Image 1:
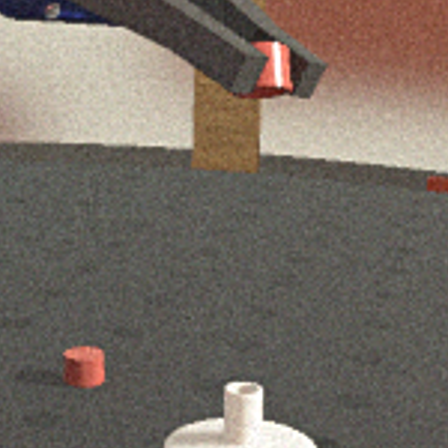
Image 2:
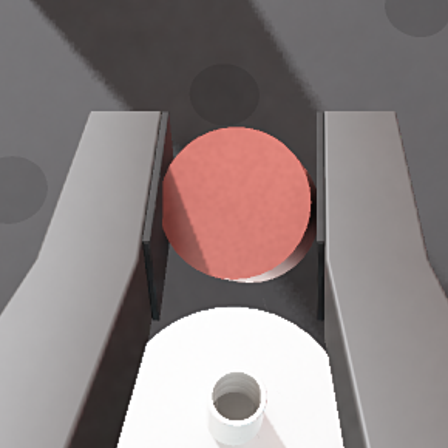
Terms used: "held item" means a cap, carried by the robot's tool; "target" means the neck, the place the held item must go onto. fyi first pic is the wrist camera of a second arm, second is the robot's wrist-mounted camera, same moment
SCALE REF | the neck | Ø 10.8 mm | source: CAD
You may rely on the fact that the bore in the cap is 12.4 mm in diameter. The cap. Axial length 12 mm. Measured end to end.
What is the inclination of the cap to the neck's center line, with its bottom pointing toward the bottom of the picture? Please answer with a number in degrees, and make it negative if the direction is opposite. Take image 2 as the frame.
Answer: -18

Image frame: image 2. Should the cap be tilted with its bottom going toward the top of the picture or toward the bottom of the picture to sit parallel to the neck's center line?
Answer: Down

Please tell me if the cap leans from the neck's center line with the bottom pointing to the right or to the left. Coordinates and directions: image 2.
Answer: Right

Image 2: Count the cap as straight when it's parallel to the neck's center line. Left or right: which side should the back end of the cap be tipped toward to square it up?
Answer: Right

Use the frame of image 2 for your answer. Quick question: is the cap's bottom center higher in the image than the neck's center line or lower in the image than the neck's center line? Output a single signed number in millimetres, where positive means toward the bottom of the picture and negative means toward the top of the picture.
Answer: 0.1
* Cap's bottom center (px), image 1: [261, 92]
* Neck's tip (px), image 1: [243, 388]
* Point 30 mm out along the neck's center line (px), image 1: [248, 288]
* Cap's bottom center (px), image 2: [250, 212]
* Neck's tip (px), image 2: [236, 396]
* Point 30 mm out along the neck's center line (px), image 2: [244, 348]
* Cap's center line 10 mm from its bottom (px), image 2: [237, 204]
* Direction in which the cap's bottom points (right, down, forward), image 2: [0.09, 0.12, 0.99]
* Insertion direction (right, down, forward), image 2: [-0.10, 0.42, 0.90]
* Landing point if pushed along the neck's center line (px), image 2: [227, 396]
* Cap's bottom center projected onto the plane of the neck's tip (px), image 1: [247, 387]

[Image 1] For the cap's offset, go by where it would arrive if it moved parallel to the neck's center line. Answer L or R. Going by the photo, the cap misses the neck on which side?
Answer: R

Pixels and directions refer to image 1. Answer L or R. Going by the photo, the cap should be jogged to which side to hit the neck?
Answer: L
